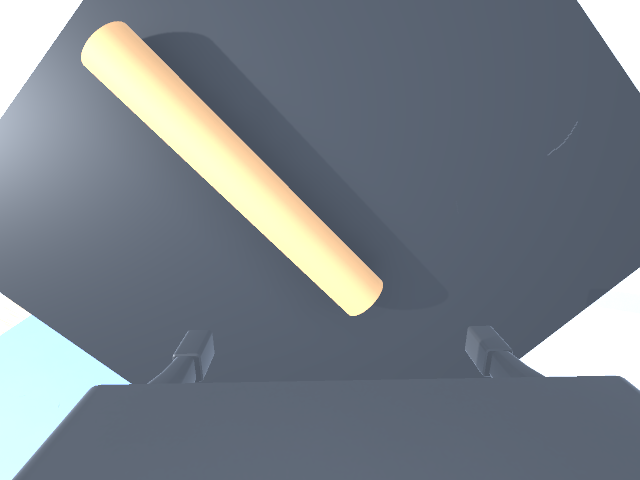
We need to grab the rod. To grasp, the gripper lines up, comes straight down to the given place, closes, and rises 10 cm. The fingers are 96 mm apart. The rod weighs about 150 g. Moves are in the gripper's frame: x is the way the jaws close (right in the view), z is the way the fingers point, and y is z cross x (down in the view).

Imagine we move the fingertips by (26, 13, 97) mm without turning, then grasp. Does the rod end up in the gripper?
No.
